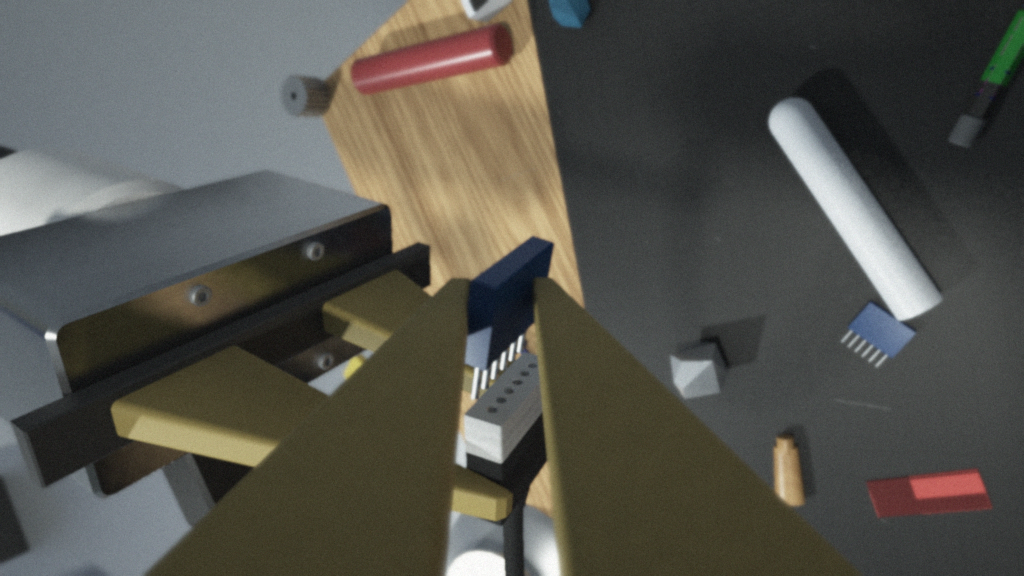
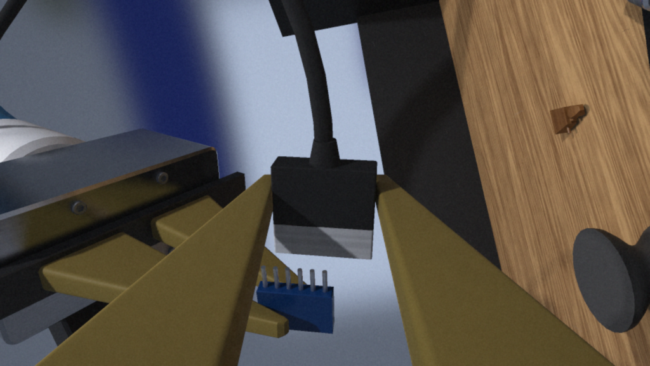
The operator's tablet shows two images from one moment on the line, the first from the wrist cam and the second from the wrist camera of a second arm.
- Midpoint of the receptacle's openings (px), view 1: [513, 385]
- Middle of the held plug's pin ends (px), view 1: [498, 372]
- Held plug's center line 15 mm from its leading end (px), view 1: [509, 300]
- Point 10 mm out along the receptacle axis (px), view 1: [513, 341]
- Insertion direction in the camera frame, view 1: [0.00, 0.91, 0.42]
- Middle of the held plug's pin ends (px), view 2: [293, 269]
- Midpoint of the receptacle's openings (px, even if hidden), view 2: [324, 248]
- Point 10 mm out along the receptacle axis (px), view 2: [324, 279]
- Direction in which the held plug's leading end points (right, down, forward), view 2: [-0.02, -0.86, -0.51]
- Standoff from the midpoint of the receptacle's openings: 8 mm
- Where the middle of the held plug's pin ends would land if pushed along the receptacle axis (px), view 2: [292, 243]
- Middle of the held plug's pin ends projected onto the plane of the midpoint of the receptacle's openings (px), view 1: [499, 411]
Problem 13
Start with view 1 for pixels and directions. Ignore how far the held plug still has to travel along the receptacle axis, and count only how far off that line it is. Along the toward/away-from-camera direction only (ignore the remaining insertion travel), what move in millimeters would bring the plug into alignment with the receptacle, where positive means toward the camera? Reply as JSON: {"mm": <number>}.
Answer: {"mm": -8}
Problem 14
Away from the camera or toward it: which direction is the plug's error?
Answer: Toward the camera.
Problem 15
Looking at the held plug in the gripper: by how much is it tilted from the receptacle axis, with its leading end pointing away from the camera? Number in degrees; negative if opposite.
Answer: +3
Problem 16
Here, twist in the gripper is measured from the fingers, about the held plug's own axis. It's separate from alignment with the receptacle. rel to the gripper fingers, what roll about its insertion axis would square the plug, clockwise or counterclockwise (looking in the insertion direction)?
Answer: counterclockwise
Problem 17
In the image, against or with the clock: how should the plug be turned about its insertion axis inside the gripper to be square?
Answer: against the clock
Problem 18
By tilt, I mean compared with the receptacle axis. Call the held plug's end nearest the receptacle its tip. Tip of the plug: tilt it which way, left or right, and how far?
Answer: 7° to the right
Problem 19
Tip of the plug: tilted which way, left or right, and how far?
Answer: 7° to the left
